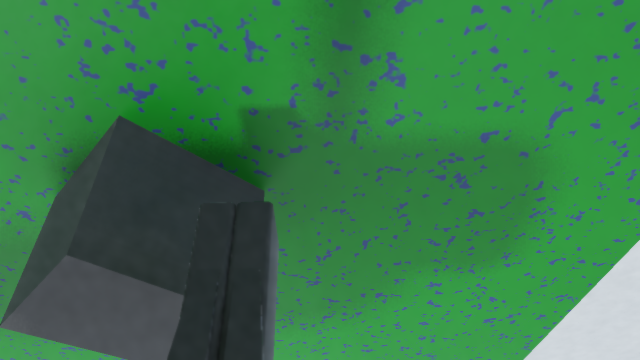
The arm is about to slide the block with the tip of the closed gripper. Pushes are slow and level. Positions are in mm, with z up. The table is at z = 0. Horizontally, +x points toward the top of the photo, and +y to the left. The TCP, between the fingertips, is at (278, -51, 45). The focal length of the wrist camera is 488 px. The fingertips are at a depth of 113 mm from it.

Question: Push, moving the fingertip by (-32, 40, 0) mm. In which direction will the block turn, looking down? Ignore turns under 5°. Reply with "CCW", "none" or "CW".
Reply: CCW

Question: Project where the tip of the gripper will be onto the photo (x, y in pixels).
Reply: (111, 292)
